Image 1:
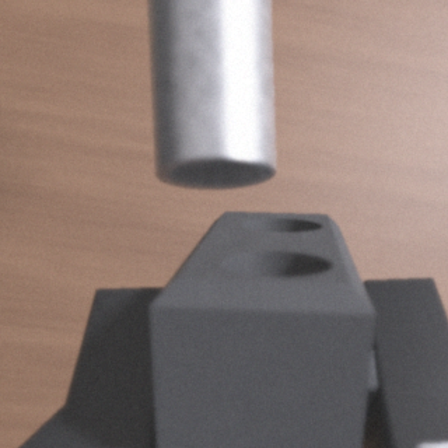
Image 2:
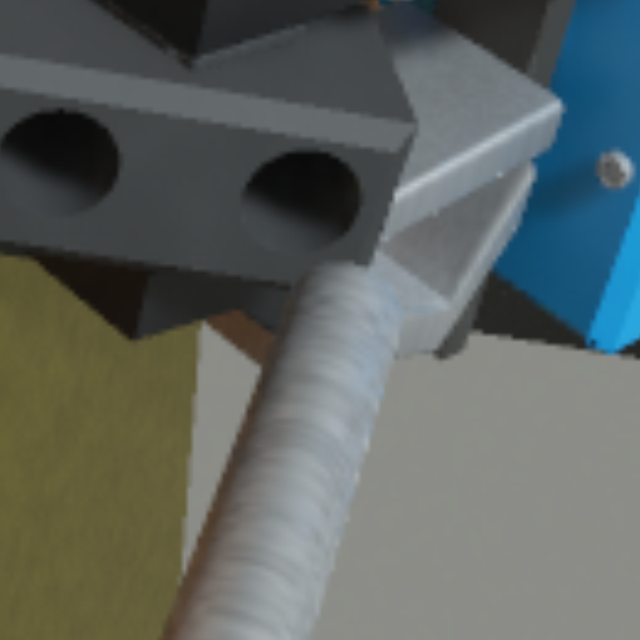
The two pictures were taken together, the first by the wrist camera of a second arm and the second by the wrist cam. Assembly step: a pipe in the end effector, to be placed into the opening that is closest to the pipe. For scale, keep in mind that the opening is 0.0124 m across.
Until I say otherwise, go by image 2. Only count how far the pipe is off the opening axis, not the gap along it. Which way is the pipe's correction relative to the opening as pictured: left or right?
Left
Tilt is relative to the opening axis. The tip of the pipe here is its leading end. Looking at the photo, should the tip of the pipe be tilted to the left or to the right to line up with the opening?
To the left.
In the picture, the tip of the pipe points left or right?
right
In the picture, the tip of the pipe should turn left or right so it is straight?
left
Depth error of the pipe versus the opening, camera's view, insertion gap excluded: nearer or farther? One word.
farther
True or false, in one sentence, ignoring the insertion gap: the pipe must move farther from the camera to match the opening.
False, it must not move farther from the camera.
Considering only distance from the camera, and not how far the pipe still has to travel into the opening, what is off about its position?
It is too far from the camera
